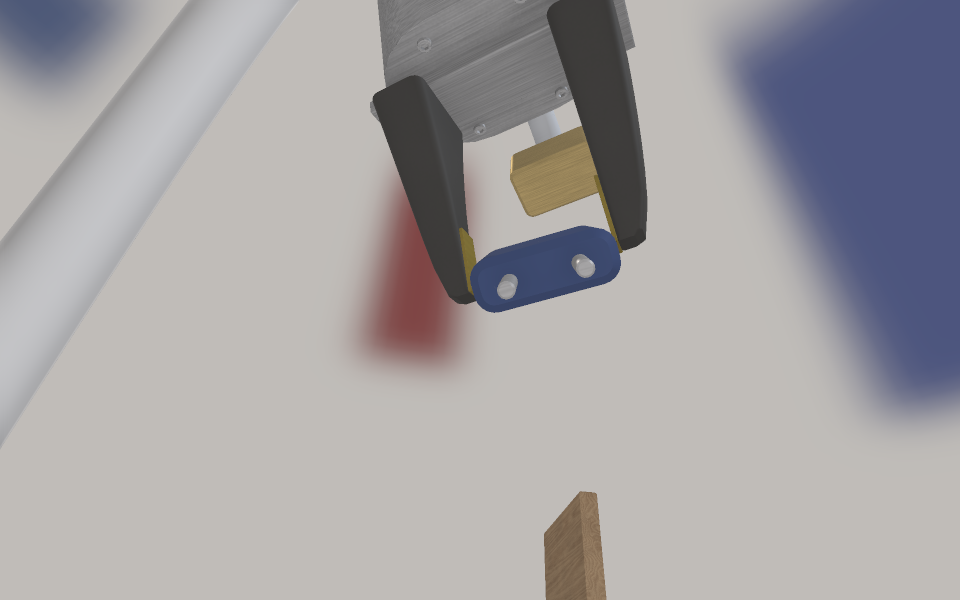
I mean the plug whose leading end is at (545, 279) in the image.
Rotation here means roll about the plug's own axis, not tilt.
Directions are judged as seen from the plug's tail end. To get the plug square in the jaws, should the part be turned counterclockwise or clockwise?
Clockwise
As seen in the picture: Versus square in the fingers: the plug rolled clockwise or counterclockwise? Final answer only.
Clockwise
